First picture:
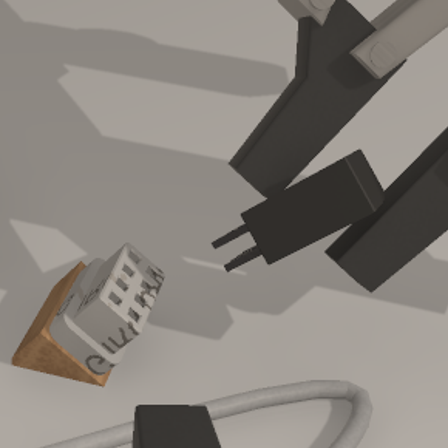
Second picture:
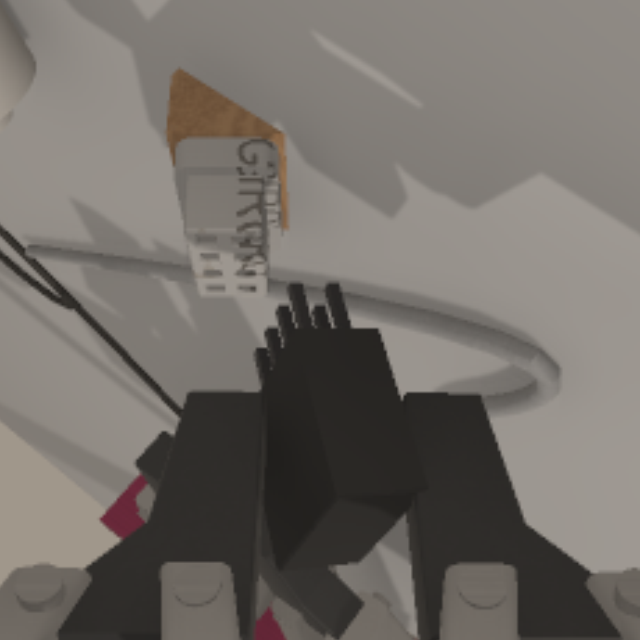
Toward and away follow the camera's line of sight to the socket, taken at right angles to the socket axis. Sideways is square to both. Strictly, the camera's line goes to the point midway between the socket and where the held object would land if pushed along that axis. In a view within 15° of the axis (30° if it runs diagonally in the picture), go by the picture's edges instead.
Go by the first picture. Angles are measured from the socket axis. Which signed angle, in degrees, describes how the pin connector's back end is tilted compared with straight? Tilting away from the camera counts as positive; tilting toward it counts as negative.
+10°

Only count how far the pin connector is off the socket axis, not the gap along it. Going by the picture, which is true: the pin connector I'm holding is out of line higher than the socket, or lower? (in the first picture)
lower

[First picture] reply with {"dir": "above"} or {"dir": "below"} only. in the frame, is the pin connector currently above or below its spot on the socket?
{"dir": "below"}

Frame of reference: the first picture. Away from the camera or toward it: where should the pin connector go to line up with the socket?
Toward it

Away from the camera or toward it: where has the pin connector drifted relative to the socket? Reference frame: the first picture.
Away from it

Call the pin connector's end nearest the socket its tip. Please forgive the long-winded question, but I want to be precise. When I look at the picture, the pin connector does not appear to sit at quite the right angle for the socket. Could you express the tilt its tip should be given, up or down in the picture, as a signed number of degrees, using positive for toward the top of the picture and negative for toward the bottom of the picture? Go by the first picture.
-11°

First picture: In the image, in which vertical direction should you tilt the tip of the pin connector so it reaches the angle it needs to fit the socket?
Down

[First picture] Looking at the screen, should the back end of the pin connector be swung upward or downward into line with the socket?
upward
